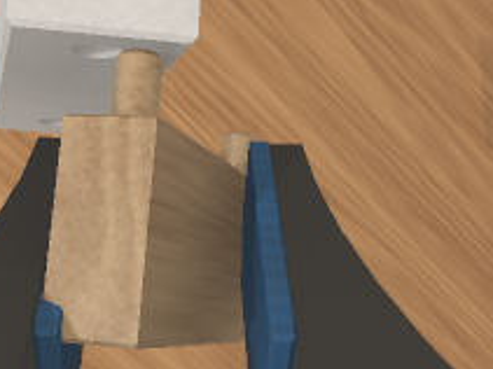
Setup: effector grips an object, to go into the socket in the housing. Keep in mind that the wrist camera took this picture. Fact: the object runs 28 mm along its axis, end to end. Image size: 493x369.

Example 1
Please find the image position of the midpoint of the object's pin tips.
(198, 100)
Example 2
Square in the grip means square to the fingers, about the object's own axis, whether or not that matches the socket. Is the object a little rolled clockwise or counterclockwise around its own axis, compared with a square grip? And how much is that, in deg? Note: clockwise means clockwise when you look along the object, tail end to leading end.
Counterclockwise, 20°
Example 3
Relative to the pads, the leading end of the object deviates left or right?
Right
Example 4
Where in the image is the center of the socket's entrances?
(72, 93)
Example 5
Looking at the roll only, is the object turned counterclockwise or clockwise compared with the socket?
Counterclockwise
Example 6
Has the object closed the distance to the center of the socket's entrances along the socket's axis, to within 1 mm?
Yes
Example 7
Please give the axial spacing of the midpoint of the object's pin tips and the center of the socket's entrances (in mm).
0.7 mm
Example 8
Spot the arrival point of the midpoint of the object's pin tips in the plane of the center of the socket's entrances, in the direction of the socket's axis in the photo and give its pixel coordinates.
(198, 94)
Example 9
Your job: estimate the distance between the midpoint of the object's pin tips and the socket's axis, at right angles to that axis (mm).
15.0 mm
